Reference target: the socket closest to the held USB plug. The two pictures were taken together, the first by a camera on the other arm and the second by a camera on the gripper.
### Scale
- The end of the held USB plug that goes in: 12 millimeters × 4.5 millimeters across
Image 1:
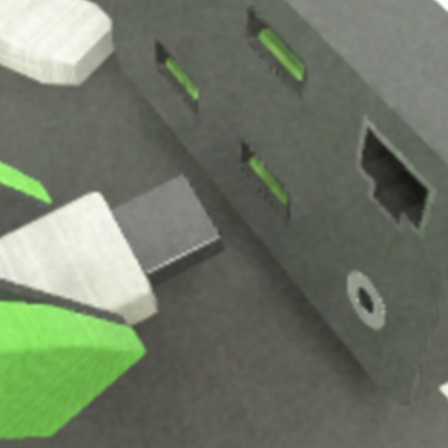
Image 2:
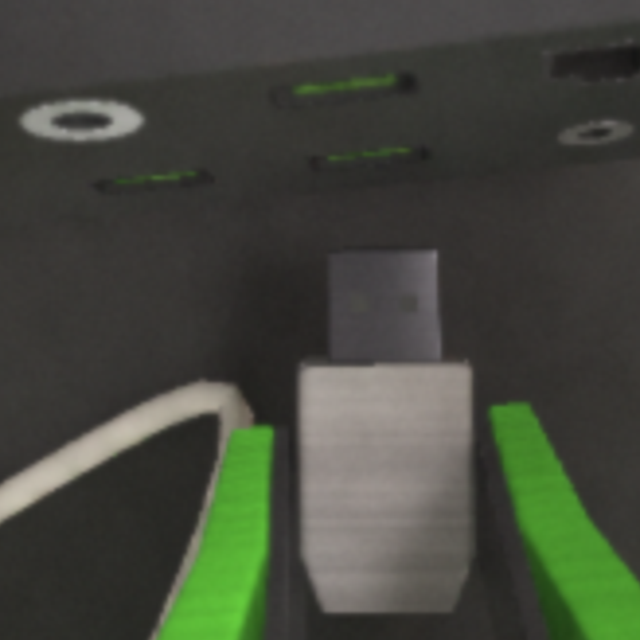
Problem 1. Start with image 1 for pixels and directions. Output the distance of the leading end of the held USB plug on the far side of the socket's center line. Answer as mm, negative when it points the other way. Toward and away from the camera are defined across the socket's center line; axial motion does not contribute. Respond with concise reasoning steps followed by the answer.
Image 1: leading end at [205, 211], socket at [264, 179]
Image 2: leading end at [383, 249], socket at [370, 158]
Let g be the gap along the axis, d the offset away from image 1's camera, and s the offset downward in image 1
s ≈ 0.9 mm
In image 1 it looks 9.5 mm out along the axis: 0.91 g + 0.41 d = 9.5
In image 2 it looks 0.5 mm across the axis (right is positive): -0.54 d + 0.84 s = 0.5
Solving: g = 10.2 mm, d = 0.5 mm
=> +0.5
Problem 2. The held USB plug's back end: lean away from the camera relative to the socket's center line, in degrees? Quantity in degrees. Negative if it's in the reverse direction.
+14
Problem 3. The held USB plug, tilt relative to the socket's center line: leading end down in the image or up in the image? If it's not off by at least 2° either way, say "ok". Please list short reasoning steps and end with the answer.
Leading end at [205, 211]
20 mm back along its center line: [77, 275]
If it were straight, that would be at [77, 266]
The difference has a component of 8.8 px down in the image
At about 7.28 px/mm, that's 8.8 / 7.28 = 1.2 mm
Its back end leans asin(1.2 / 20) = 3° that way, so its leading end points up in the image
=> up
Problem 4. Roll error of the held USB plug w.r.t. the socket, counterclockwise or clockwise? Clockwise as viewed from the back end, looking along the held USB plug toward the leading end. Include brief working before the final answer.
Across its leading end, its midline runs from [186, 180] to [223, 243]
Matched to the socket, that would run from [187, 183] to [223, 241]
So it's rolled about 6° clockwise
=> clockwise
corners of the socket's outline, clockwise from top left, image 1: [241, 139], [289, 196], [286, 220], [240, 164]
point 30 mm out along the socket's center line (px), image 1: [77, 259]
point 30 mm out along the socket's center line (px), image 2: [395, 437]
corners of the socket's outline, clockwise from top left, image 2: [310, 158], [425, 145], [427, 158], [317, 170]
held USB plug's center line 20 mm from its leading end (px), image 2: [385, 436]
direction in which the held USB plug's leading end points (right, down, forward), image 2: [-0.01, -0.99, 0.13]
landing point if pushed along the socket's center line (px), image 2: [374, 159]
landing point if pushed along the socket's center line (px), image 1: [265, 185]
